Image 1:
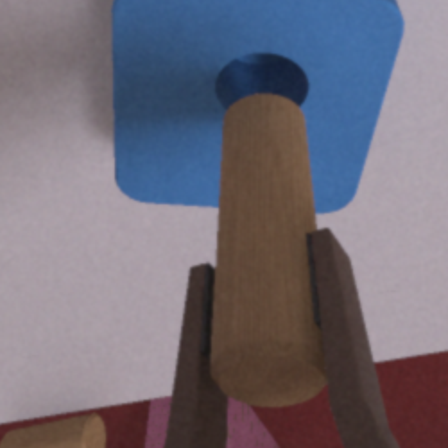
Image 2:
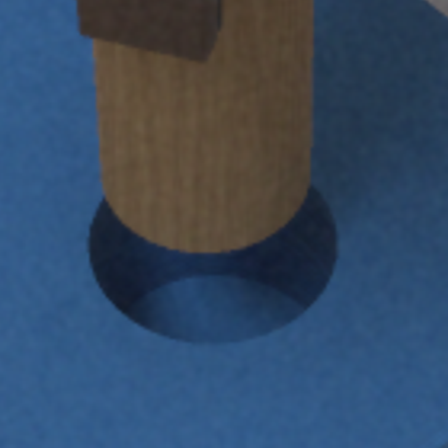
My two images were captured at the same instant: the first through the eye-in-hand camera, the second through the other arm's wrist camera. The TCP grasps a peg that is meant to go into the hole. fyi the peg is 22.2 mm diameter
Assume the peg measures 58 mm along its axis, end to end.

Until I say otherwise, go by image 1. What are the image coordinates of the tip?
(263, 118)
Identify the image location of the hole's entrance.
(261, 88)
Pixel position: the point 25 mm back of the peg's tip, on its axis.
(266, 206)
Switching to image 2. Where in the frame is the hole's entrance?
(213, 241)
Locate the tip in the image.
(205, 180)
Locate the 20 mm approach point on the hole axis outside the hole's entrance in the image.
(210, 121)
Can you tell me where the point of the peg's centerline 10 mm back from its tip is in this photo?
(204, 117)
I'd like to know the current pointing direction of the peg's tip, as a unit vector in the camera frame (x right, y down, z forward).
[0.02, 0.73, 0.69]
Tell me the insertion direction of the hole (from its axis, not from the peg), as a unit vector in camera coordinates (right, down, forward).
[0.02, 0.72, 0.69]
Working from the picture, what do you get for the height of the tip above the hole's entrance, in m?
0.0102 m
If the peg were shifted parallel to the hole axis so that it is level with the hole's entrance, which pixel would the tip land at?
(207, 240)
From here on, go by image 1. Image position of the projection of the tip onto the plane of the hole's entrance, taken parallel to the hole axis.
(262, 89)
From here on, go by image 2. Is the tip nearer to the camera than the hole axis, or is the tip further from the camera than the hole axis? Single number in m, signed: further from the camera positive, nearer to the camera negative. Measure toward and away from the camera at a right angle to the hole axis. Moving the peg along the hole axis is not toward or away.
0.0002
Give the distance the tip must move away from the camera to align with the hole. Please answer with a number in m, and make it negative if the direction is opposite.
-0.0002
